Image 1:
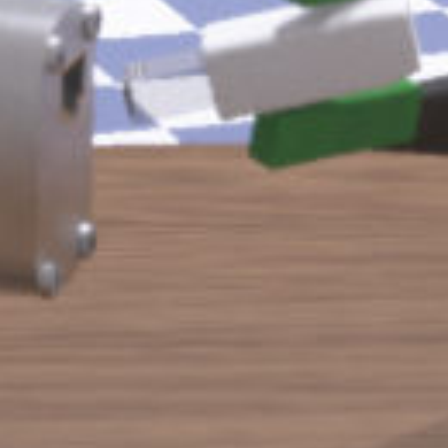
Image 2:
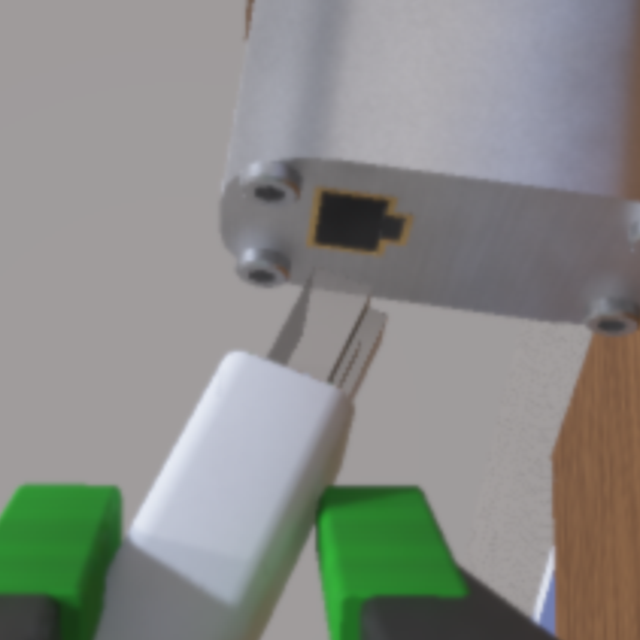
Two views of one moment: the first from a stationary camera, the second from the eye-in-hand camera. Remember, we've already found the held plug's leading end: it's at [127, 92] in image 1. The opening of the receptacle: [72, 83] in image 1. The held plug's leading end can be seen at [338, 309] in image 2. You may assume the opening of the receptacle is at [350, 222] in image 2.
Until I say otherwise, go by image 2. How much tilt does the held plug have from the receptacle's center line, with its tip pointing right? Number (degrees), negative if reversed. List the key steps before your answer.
Tip at [338, 309]
30 mm back along its center line: [228, 524]
If it were straight, that would be at [301, 574]
The difference has a component of 77.7 px left
At about 9.99 px/mm, that's 77.7 / 9.99 = 7.8 mm
Its rear end leans asin(7.8 / 30) = 15° that way, so its tip points right
So: 15
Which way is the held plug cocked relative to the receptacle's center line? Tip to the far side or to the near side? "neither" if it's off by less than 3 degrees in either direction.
Far side
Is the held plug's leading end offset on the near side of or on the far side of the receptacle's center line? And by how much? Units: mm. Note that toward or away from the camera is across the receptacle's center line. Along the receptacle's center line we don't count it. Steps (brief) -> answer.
Image 2: tip at [338, 309], receptacle at [350, 222]
Image 1: tip at [127, 92], receptacle at [72, 83]
Let g be the gap along the axis, d the offset away from image 2's camera, and s the offset to the right in image 2
s ≈ 0.0 mm
In image 2 it looks 9.5 mm out along the axis: 0.88 g + 0.48 d = 9.5
In image 1 it looks 9.6 mm out along the axis: 0.96 g - 0.27 d + 0.11 s = 9.6
Solving: g = 10.3 mm, d = 1.0 mm
So: Far side, 1.0 mm
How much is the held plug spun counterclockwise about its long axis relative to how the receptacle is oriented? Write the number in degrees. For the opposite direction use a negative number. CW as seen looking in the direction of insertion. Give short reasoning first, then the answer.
Across its tip, its midline runs from [300, 295] to [375, 323]
Matched to the receptacle, that would run from [300, 295] to [375, 324]
So it's rolled about 1° counterclockwise
So: 1
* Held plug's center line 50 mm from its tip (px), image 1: [409, 30]
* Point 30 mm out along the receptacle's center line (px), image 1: [237, 104]
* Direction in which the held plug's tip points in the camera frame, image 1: [-0.97, 0.21, 0.11]
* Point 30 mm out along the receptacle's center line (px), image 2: [315, 476]
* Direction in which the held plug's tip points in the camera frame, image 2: [0.41, -0.75, 0.52]
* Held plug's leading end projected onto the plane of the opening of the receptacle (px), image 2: [349, 226]
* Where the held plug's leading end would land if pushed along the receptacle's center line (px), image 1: [71, 85]
